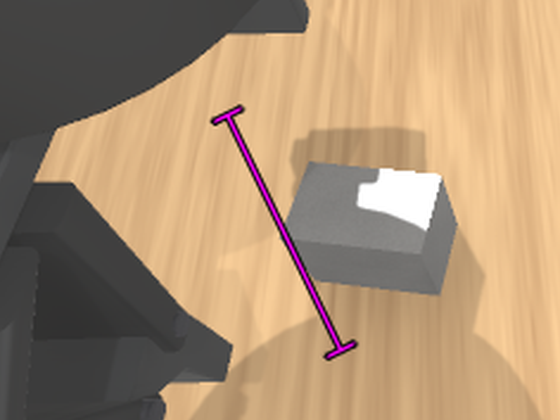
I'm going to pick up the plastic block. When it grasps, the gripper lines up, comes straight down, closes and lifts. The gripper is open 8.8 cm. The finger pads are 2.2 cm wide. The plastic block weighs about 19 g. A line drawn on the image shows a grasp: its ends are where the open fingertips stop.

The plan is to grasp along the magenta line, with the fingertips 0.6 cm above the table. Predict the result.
It slips out as the fingers close.
